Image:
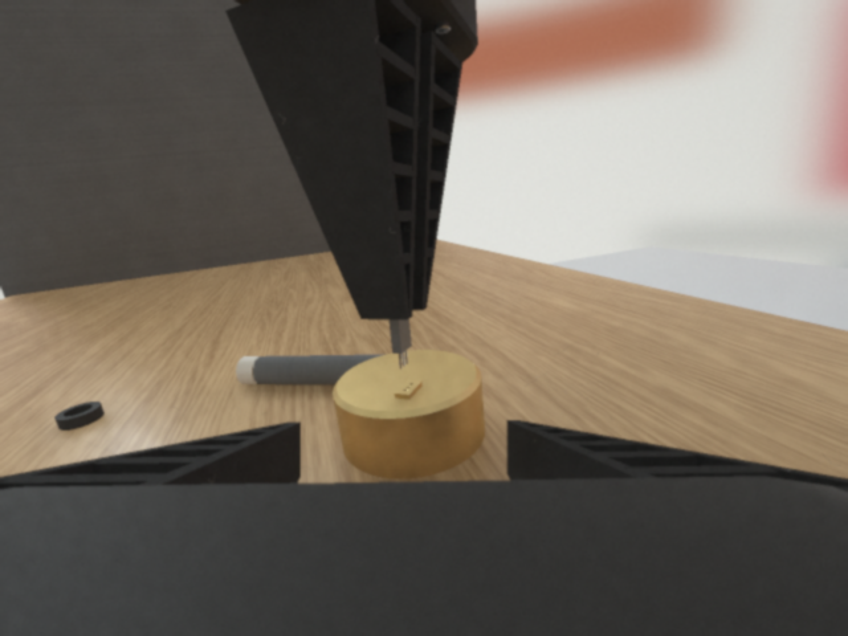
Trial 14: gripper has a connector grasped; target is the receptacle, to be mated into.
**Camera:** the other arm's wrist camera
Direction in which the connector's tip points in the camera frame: [0.09, 0.97, 0.22]
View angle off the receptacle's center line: 64 degrees
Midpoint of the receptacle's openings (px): [408, 386]
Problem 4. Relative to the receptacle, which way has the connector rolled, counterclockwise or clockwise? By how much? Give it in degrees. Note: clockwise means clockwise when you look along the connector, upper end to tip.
Can't tell exactly from this view: probably between 21 degrees clockwise and 15 degrees counterclockwise. A closer look or another angle would help.
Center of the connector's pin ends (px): [404, 366]
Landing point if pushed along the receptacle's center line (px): [406, 387]
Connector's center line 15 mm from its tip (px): [399, 324]
